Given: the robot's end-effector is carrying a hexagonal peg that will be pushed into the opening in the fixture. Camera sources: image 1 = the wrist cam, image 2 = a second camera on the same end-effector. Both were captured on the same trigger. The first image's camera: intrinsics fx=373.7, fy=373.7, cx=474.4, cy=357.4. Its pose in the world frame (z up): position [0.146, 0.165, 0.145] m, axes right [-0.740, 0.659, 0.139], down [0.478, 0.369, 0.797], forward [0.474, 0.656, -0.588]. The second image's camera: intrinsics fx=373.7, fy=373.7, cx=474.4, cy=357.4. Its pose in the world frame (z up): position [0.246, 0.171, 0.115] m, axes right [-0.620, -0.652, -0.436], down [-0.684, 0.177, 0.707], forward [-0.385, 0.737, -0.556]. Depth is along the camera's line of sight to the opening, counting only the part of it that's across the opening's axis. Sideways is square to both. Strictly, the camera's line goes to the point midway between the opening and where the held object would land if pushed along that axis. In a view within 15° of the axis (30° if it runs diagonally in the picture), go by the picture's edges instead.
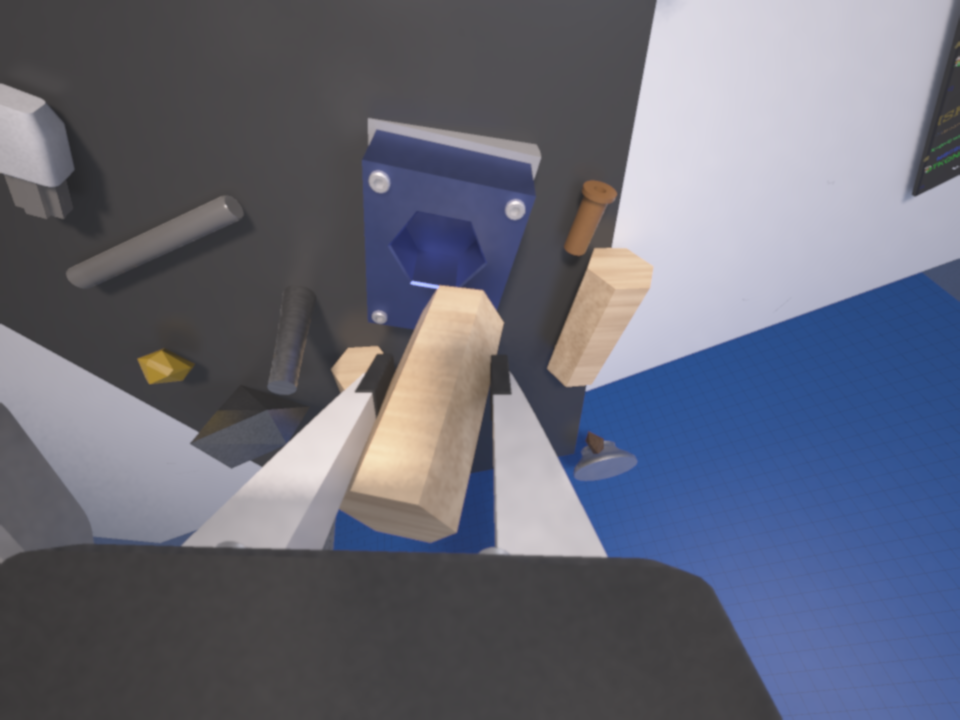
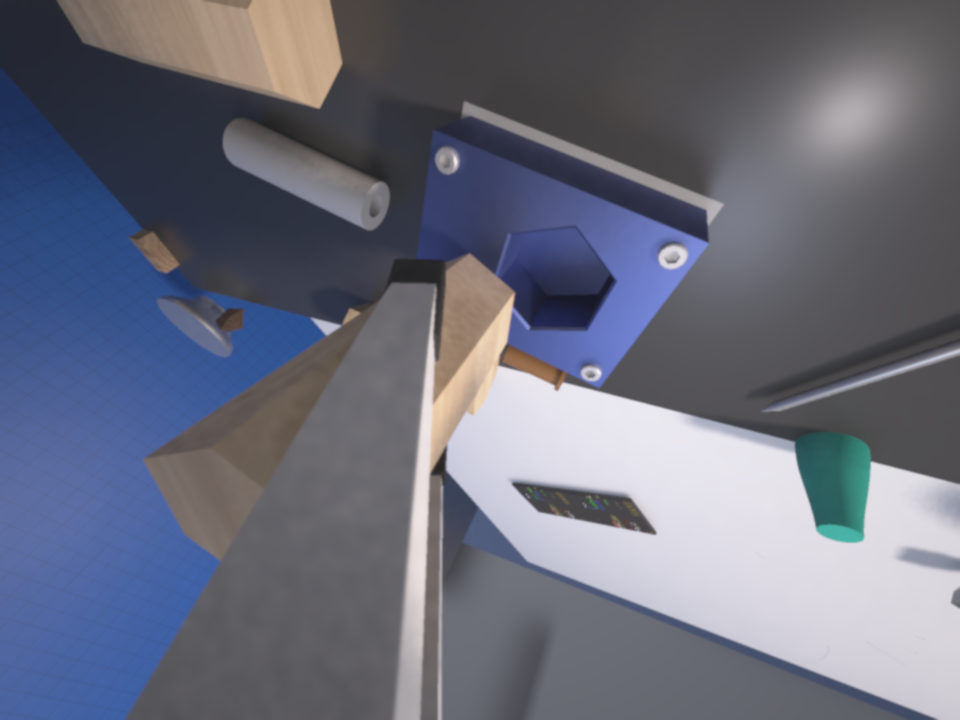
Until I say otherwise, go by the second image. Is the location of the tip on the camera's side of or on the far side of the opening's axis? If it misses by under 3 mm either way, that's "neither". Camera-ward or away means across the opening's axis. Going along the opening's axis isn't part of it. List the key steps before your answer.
The second image: tip at [465, 307], opening at [549, 284]
The first image: tip at [462, 317], opening at [438, 255]
Let g be the gap along the axis, d the offset away from the second image's camera, and s the offset to the right in the second image
s ≈ -16.8 mm
In the second image it looks 18.2 mm out along the axis: 0.52 g + 0.84 d + 0.12 s = 18.2
In the first image it looks 13.1 mm across the axis (right is positive): 0.97 d + 0.23 s = 13.1
Solving: g = 10.6 mm, d = 17.5 mm
Answer: far side

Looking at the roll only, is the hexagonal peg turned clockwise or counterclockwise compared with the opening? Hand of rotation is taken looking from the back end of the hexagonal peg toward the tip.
counterclockwise

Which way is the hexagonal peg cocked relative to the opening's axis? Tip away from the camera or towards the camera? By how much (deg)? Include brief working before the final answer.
If it were straight, the hexagonal peg would be seen about 41° from end-on
It's seen about 31° from end-on
Its back end leans 41 - 31 = 10° towards the camera, so its tip points away from the camera
Answer: away, 10°
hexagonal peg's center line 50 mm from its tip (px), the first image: [428, 419]
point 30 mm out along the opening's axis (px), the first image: [430, 310]
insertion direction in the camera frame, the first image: [0.03, -0.78, 0.62]
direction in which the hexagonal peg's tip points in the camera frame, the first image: [0.20, -0.73, 0.65]
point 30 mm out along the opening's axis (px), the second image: [515, 342]
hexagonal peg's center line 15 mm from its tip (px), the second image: [445, 327]
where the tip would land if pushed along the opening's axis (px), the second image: [478, 291]
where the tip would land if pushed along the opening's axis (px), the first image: [463, 299]

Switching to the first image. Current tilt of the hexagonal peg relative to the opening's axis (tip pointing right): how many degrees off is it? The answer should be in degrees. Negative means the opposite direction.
+10
